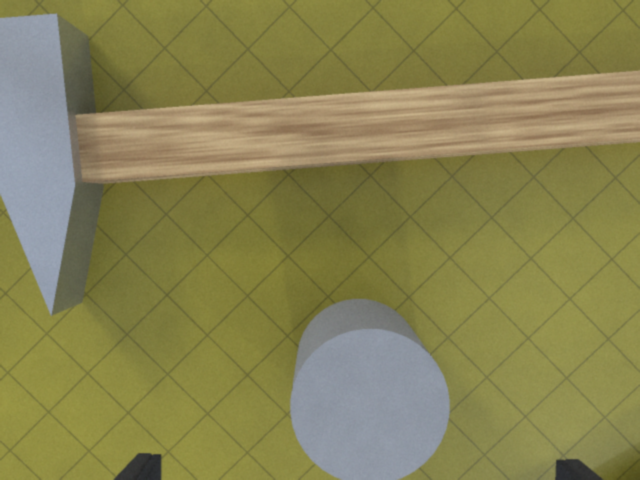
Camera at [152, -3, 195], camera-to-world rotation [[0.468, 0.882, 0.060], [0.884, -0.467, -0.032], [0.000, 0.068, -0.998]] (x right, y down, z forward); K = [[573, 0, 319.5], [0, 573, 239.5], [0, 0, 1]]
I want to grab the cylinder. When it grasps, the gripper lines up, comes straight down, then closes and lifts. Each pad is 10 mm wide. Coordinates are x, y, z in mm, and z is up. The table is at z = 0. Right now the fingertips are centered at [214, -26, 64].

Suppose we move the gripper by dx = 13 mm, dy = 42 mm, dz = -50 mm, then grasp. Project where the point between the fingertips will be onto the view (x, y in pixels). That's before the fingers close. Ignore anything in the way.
[483, 379]

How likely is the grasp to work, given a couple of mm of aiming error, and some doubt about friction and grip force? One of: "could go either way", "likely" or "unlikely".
unlikely

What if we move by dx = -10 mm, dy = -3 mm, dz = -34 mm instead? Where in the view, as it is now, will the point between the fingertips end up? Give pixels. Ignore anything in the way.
[325, 398]

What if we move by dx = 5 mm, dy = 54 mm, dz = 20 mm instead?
[612, 422]

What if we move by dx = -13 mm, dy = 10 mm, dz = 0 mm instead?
[372, 411]
